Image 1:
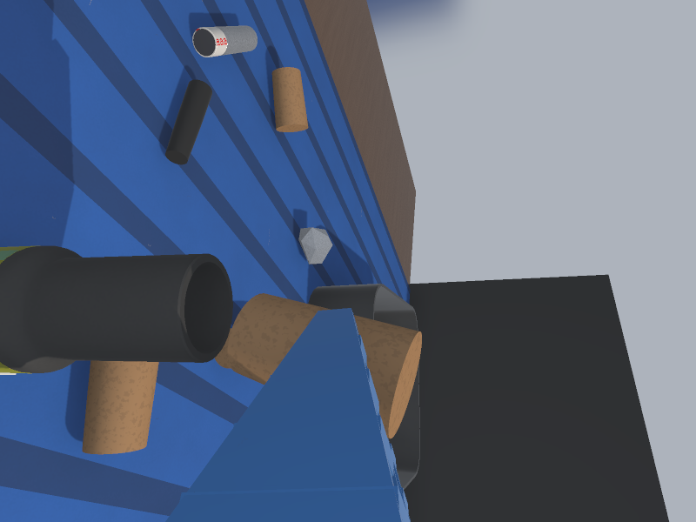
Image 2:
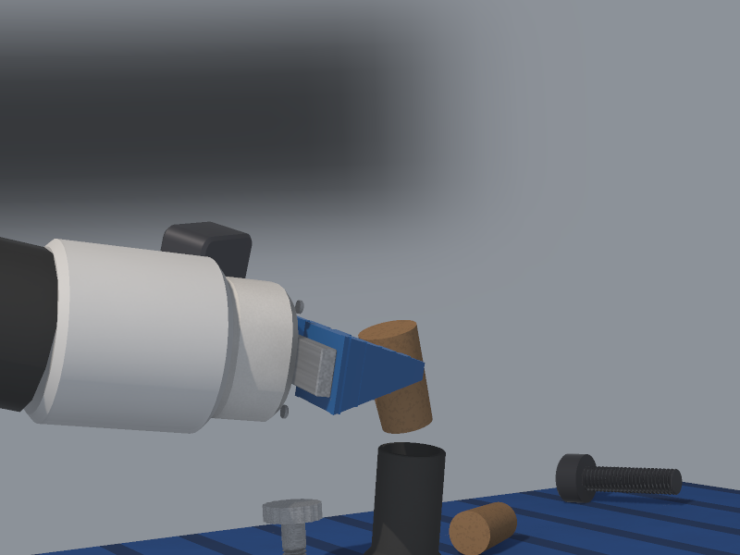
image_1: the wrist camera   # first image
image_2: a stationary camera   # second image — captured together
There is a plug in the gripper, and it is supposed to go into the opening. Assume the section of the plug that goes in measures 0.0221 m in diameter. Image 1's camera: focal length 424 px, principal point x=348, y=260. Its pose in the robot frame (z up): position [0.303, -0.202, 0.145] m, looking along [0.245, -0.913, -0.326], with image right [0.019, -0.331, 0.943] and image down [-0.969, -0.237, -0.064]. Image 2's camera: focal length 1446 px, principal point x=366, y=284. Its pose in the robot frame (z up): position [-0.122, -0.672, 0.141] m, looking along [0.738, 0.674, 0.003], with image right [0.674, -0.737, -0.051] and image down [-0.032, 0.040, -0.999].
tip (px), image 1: x=253, y=333
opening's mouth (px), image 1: x=209, y=307
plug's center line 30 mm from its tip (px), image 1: x=365, y=370
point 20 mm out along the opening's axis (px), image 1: x=285, y=306
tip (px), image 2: x=407, y=423
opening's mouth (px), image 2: x=412, y=449
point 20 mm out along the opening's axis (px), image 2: x=415, y=400
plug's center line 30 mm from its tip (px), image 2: x=392, y=352
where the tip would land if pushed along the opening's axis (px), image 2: x=405, y=452
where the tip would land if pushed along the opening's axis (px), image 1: x=211, y=332
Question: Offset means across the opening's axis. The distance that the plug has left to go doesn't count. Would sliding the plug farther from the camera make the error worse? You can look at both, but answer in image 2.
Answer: No
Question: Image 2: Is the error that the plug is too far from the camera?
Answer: No
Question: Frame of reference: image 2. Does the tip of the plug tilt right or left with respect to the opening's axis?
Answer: right
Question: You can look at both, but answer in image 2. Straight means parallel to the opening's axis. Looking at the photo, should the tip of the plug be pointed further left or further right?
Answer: It should be pointed further left.
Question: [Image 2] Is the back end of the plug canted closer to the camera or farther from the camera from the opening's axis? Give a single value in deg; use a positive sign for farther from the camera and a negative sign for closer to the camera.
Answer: -8.7
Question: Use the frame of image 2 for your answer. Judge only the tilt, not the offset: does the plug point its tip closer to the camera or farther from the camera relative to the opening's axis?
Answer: farther
